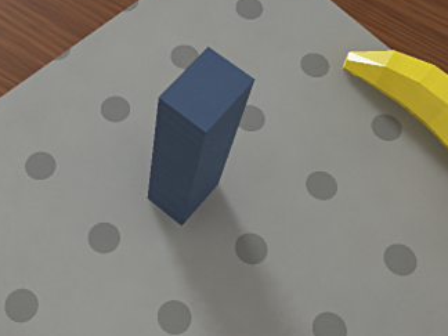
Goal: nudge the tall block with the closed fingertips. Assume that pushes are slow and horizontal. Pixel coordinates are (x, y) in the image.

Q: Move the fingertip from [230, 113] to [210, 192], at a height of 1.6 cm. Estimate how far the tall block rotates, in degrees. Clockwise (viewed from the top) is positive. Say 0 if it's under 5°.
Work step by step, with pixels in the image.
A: In the image, it goes mostly down.
The center of mass is at [193, 147]. Projected to the push's height, it's at [185, 179].
The push's line passes right of the center of mass.
Pushing down, right of the center of mass, turns it clockwise.
Answer: 31
